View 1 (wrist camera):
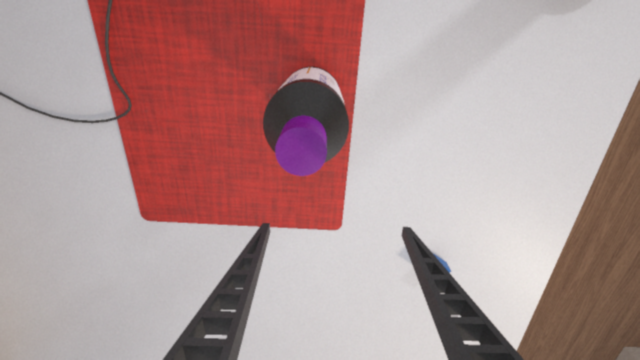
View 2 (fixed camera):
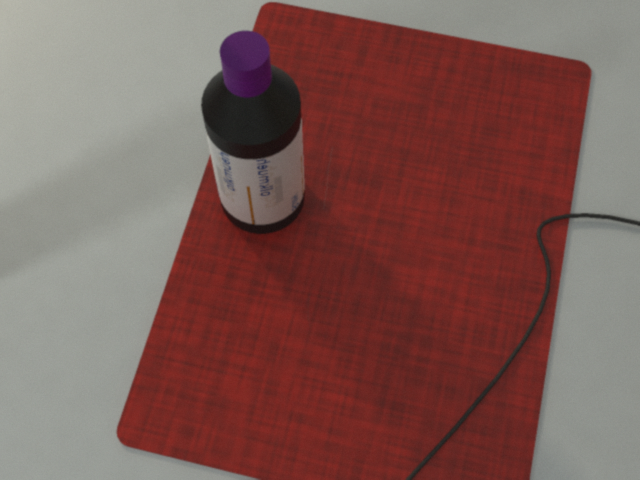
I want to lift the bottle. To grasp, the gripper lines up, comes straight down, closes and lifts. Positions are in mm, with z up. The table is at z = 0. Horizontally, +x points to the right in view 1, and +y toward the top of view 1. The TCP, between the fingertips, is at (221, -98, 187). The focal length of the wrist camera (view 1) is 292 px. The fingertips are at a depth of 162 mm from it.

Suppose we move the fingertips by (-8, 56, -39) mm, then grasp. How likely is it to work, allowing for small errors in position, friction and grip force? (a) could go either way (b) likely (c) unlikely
c
